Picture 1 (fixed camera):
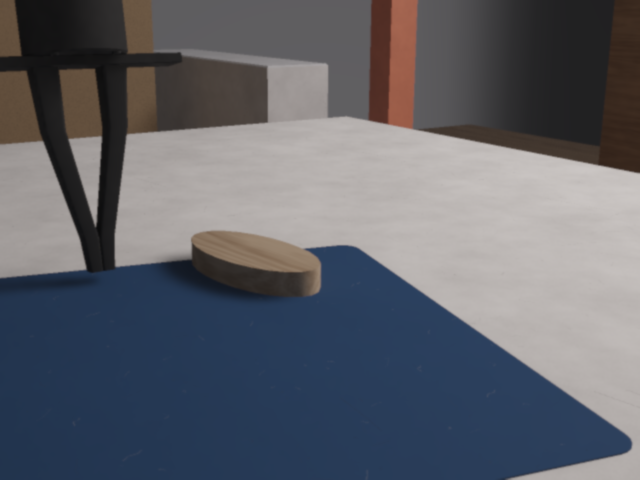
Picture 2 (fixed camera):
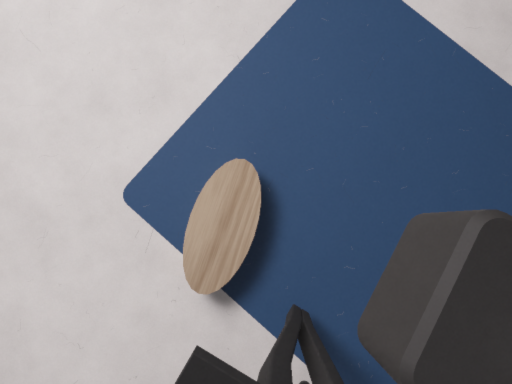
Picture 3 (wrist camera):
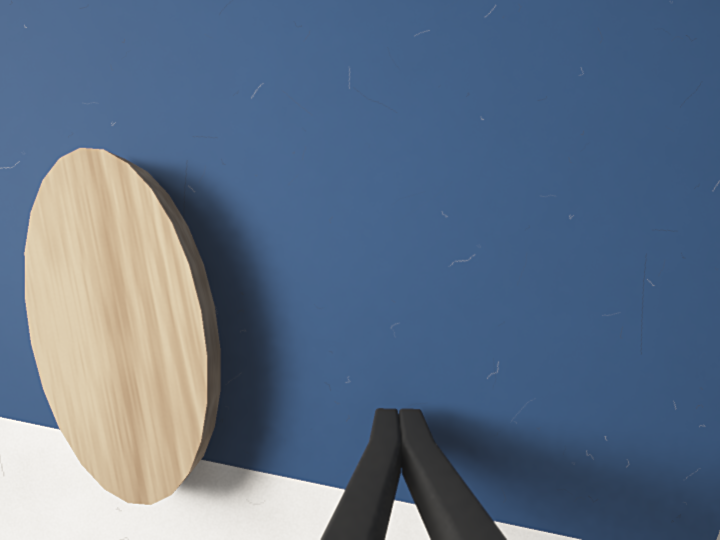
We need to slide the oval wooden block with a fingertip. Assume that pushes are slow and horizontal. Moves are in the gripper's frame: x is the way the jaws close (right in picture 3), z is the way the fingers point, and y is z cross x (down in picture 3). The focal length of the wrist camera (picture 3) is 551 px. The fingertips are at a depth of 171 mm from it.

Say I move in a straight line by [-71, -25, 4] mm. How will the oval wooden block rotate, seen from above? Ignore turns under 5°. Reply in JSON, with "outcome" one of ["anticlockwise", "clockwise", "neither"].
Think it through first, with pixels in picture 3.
The push goes from [398, 425] to [170, 339].
In picture 3, it goes mostly left.
The center of mass is at [126, 324].
The push's line passes through the center of mass.
Pushing left, through the center of mass, slides it with almost no turn.
Answer: {"outcome": "neither"}
